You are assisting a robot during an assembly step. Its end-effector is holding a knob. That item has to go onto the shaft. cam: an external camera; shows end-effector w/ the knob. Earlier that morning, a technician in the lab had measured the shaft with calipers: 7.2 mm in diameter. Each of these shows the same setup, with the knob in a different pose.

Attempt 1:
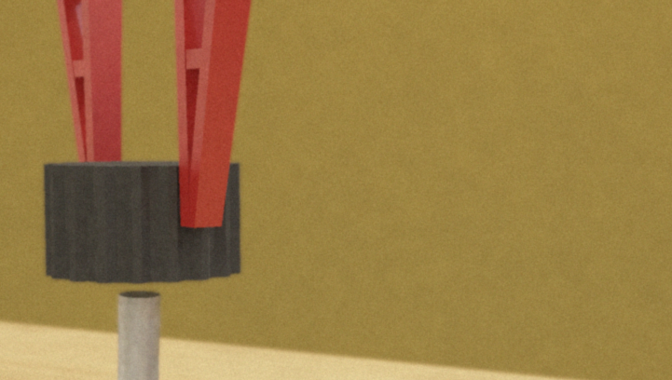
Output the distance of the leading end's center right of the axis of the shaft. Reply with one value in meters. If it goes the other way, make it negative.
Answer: 0.0008

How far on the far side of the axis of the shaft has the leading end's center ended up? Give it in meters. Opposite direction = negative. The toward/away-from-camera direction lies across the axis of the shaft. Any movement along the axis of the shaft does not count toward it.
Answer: -0.0011

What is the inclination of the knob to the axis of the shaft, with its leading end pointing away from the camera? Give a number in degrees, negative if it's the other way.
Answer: -3
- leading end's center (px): (144, 272)
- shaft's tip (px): (139, 294)

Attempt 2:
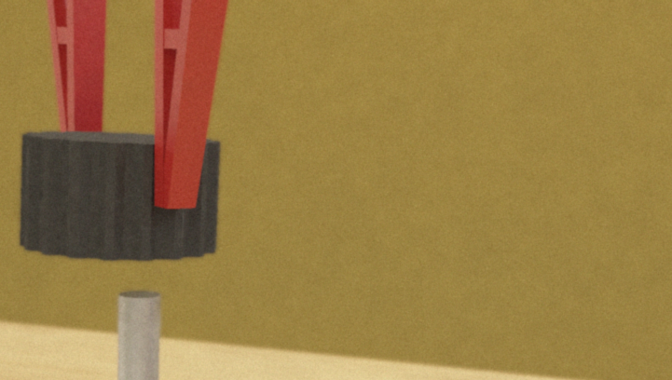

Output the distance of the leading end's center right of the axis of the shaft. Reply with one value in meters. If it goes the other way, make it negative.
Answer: -0.0036

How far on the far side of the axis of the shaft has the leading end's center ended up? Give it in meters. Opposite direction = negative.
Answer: -0.0007

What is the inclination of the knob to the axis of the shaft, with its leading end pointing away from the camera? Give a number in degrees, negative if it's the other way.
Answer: -1
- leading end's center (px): (119, 247)
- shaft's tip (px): (139, 294)

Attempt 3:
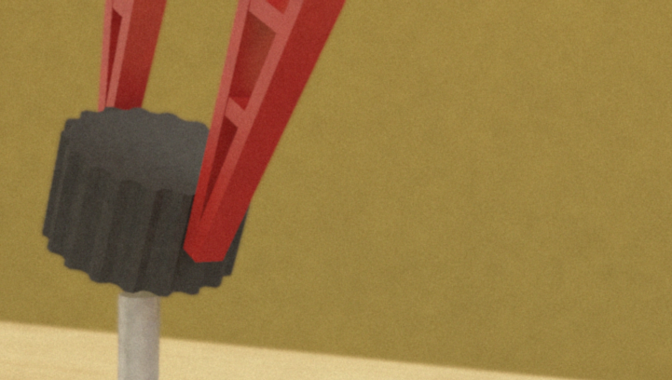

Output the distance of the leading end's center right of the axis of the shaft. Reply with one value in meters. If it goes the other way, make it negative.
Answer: -0.0001

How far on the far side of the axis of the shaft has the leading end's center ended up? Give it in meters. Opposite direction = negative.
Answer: 0.0000

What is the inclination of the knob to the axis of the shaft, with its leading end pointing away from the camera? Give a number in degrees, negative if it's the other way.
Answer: 19
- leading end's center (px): (139, 246)
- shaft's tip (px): (139, 294)

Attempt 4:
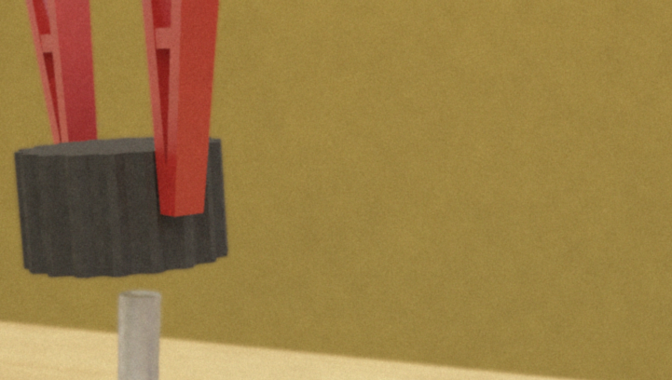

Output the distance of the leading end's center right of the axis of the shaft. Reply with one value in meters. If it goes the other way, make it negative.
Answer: -0.0021

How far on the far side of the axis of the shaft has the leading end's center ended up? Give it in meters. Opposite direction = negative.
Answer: -0.0108

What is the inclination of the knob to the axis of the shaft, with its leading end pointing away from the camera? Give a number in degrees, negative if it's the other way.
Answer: 0
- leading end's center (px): (127, 259)
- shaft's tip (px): (139, 294)

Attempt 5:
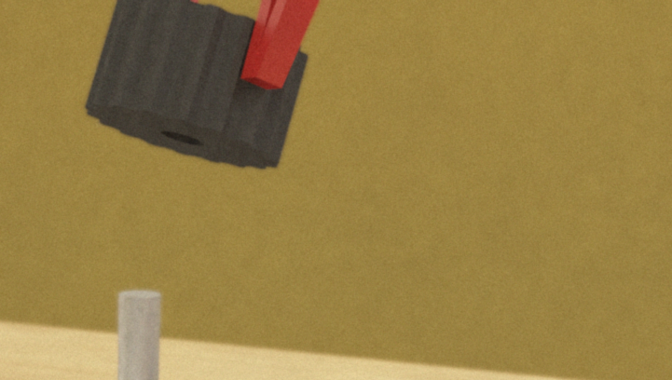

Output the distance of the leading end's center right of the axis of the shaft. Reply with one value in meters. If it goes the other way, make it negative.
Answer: 0.0068

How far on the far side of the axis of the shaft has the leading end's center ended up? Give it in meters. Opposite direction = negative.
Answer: -0.0081

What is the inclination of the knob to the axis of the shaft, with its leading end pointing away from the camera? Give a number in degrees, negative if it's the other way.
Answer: -14
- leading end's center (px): (182, 138)
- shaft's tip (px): (139, 294)
